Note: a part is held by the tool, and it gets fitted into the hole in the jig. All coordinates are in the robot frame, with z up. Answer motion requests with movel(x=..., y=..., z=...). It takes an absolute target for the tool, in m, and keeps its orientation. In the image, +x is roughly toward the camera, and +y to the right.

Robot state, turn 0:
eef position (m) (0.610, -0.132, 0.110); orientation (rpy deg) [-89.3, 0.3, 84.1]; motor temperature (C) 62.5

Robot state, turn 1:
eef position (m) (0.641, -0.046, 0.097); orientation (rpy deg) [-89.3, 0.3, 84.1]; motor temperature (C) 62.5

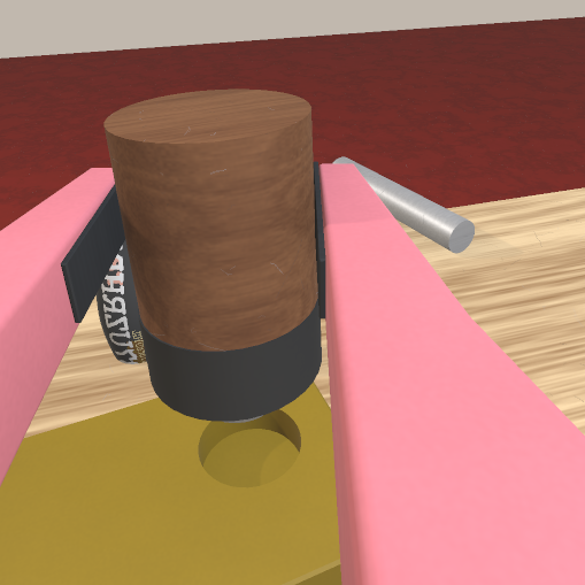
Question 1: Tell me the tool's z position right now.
0.097
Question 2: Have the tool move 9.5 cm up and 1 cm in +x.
movel(x=0.651, y=-0.046, z=0.192)
